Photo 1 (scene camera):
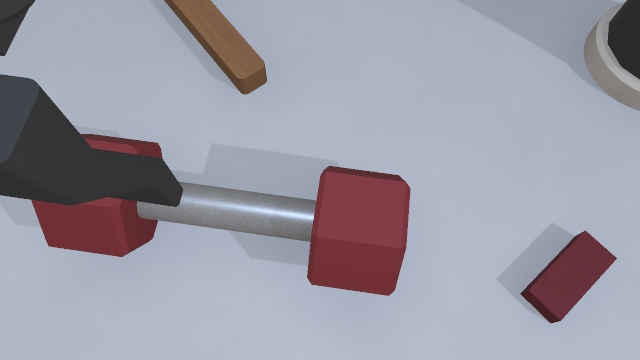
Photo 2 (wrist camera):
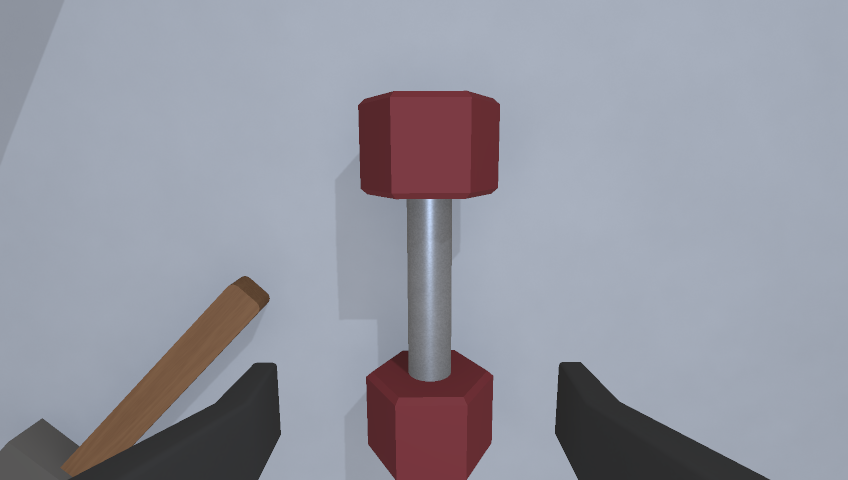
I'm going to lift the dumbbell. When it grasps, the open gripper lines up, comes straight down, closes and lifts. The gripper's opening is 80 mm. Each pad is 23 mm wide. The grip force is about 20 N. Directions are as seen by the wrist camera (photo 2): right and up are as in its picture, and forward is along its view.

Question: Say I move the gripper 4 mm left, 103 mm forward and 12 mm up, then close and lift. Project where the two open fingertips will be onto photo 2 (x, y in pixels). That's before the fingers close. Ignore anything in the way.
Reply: (335, 307) and (491, 306)

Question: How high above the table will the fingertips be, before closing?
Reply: 48 mm

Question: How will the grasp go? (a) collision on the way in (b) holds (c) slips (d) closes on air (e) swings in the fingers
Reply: d

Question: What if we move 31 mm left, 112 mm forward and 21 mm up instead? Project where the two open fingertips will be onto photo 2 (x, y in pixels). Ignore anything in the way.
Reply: (286, 287) and (437, 287)

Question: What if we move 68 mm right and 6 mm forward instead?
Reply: (512, 393) and (777, 392)
